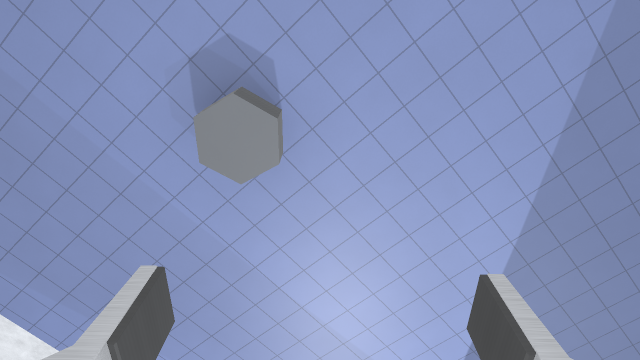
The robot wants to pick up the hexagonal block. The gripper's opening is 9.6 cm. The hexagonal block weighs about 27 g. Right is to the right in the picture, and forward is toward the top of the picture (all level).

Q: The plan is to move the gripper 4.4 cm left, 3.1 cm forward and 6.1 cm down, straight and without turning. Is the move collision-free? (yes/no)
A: yes

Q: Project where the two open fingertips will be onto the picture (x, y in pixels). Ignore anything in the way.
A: [113, 141] and [332, 146]

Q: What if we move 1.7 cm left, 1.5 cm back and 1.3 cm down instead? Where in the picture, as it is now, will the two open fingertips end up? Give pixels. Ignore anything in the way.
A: [146, 301] and [406, 308]

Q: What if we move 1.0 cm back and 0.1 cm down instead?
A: [176, 315] and [466, 322]

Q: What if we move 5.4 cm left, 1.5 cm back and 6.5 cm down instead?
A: [118, 226] and [310, 230]

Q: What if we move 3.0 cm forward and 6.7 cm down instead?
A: [216, 139] and [429, 144]

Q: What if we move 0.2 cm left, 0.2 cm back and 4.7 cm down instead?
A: [208, 223] and [427, 228]

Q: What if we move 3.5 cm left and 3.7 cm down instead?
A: [121, 230] and [353, 235]

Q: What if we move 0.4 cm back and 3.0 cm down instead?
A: [202, 249] and [442, 255]
